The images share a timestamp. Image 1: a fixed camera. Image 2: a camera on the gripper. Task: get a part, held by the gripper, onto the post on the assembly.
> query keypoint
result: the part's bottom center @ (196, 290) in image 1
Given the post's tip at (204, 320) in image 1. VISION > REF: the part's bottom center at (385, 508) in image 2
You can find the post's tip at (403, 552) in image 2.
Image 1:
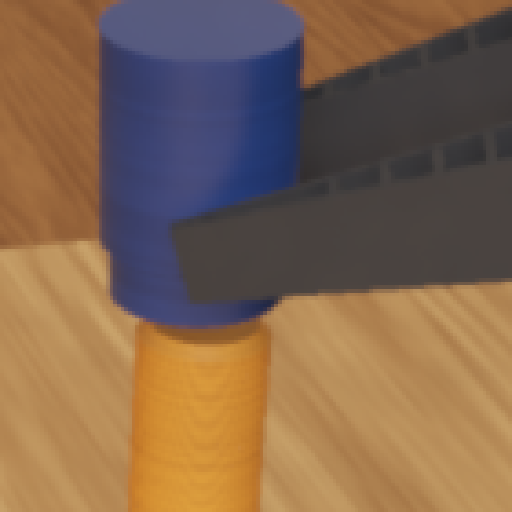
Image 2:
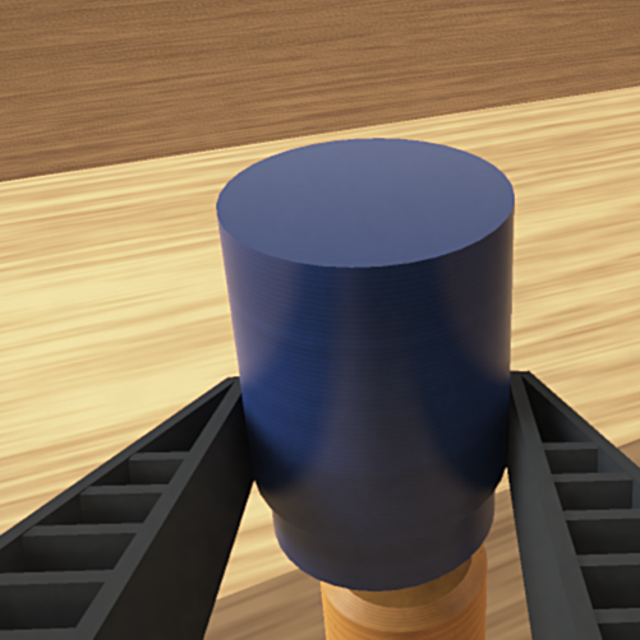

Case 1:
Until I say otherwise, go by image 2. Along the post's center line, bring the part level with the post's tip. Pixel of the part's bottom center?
(386, 543)

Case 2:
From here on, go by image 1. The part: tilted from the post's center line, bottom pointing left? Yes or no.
No

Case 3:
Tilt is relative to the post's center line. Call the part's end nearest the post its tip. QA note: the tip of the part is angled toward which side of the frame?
Right

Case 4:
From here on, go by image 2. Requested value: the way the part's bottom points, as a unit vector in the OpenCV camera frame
[-0.01, 0.87, 0.50]

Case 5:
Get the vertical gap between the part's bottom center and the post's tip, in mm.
7 mm

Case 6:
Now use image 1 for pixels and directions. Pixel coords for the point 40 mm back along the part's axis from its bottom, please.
(200, 56)

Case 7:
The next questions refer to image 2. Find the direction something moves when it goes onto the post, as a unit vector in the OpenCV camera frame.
[-0.02, 0.85, 0.53]

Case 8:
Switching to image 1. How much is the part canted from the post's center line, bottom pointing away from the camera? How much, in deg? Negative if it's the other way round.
0

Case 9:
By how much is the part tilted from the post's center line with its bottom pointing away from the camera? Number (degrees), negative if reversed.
0

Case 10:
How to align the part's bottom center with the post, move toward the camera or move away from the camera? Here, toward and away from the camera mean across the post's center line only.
Away

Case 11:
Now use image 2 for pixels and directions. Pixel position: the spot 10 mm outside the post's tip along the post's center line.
(401, 497)

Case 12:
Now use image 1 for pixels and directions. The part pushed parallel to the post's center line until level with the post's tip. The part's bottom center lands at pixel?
(193, 326)

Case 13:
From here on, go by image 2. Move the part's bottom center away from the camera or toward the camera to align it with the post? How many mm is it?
Toward, 2 mm

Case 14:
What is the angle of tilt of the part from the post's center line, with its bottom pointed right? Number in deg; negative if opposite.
0

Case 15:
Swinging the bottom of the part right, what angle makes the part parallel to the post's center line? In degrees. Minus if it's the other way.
0
